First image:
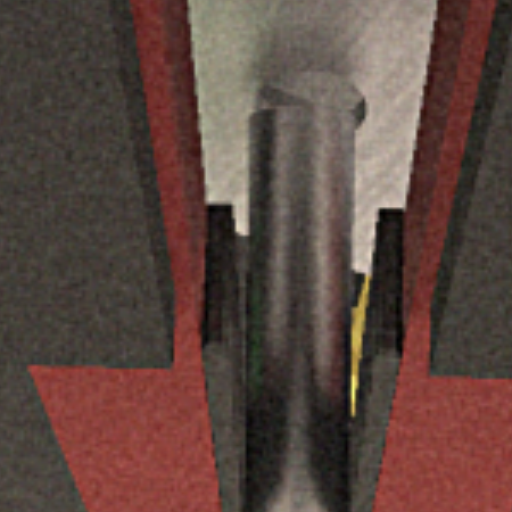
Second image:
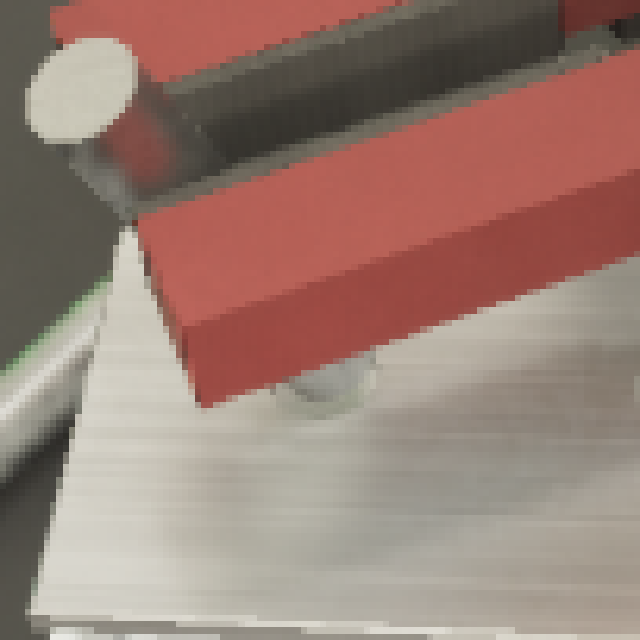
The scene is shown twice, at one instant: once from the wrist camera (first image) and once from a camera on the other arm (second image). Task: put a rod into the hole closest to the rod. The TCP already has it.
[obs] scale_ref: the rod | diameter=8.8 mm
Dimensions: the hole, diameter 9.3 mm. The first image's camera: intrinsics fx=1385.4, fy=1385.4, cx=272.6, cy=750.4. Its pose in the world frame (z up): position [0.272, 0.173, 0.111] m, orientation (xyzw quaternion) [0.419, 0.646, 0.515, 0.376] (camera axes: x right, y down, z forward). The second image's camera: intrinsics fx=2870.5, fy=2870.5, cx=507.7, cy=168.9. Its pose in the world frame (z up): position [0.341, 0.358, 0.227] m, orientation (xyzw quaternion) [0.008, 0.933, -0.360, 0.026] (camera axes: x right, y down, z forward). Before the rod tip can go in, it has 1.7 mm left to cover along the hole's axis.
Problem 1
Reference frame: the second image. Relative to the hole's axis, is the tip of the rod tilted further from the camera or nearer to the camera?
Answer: Further
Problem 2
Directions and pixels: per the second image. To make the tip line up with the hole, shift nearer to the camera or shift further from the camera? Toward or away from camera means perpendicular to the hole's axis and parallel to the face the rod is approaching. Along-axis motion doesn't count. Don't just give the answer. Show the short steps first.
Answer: The second image: tip at (328, 353), hole at (323, 375)
The first image: tip at (301, 120), hole at (310, 108)
Let g be the gap along the axis, d the offset away from the second image's camera, and s the offset to the right in the second image
s ≈ 0.7 mm
In the second image it looks 1.7 mm out along the axis: 0.63 g + 0.78 d = 1.7
In the first image it looks 0.9 mm out along the axis: 0.81 g - 0.11 d - 0.57 s = 0.9
Solving: g = 1.7 mm, d = 0.8 mm
Answer: Nearer
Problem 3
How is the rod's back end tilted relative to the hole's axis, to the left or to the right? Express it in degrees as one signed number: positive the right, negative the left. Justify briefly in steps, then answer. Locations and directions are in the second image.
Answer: Tip at (328, 353)
30 mm back along its center line: (163, 177)
If it were straight, that would be at (288, 106)
The difference has a component of 134.3 px to the left
At about 13.31 px/mm, that's 134.3 / 13.31 = 10.1 mm
Its back end leans asin(10.1 / 30) = 20° that way, so its tip points to the right
Answer: -20
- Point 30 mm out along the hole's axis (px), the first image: (291, 452)
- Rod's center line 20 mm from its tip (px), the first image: (298, 374)
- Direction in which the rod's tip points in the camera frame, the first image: [0.01, -0.99, -0.17]
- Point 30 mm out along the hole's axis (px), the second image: (283, 130)
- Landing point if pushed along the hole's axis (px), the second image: (330, 366)
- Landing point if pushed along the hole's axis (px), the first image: (302, 101)
